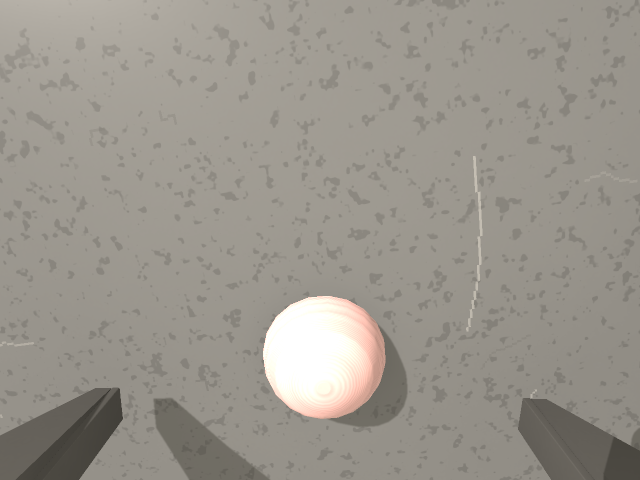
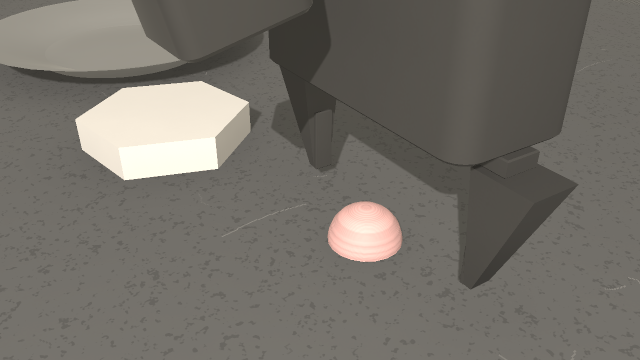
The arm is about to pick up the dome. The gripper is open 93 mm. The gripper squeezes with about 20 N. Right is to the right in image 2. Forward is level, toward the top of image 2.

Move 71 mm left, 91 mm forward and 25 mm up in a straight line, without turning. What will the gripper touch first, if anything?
Nothing
